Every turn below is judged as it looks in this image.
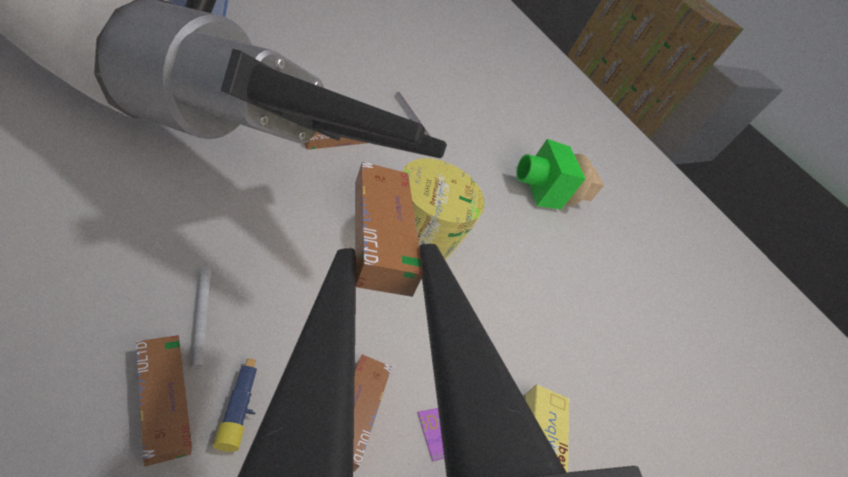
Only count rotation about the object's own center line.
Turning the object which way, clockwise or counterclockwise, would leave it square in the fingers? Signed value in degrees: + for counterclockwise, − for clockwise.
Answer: 19.8
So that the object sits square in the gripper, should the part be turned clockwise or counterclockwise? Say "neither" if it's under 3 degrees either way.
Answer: Counterclockwise
